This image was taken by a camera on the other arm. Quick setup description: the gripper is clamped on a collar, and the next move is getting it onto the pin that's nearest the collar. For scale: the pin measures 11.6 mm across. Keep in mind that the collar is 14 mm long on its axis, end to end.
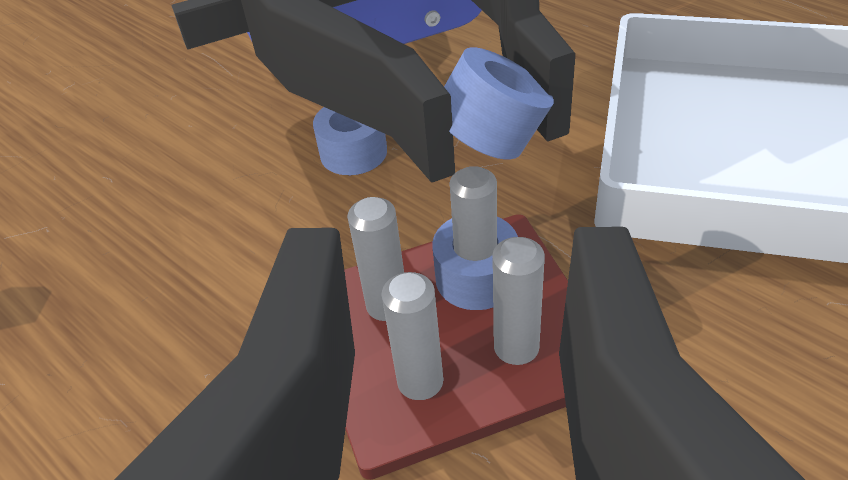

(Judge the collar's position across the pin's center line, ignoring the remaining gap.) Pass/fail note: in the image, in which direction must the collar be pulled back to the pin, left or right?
Left

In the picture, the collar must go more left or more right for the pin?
More left

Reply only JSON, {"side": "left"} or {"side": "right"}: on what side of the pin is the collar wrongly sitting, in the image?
{"side": "right"}

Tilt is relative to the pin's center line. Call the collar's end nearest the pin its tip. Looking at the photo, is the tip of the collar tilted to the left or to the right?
To the left.

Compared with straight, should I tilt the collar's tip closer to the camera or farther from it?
Farther from the camera.
